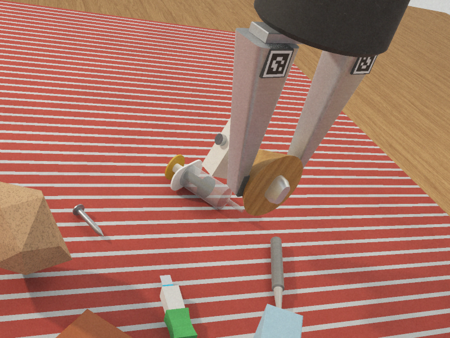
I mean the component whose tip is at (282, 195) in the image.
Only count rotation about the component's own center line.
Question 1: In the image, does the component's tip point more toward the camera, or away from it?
toward

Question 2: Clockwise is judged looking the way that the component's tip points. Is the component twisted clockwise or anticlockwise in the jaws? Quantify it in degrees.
20° anticlockwise

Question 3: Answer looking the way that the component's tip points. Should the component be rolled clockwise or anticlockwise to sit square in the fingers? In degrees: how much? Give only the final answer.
20° clockwise
